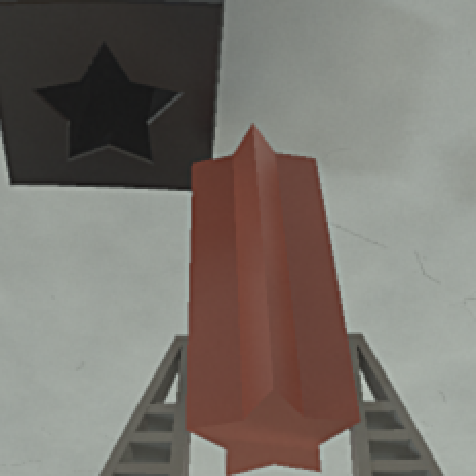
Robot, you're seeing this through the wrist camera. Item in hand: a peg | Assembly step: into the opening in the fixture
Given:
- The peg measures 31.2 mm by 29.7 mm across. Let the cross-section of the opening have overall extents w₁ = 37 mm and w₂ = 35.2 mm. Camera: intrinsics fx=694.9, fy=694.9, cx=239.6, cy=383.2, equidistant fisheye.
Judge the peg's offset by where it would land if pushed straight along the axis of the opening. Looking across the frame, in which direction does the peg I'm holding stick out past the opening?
To the right.
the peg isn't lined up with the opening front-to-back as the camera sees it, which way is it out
back, away from the camera
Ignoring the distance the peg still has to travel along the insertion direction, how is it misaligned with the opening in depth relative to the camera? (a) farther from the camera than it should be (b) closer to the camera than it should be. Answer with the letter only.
a
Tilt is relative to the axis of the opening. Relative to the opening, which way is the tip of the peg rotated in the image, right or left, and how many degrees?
Left, 3 degrees
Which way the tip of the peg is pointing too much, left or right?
It points too much to the left.
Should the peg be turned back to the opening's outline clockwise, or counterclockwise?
clockwise
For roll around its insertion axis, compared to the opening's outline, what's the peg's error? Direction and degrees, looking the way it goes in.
Counterclockwise 7°
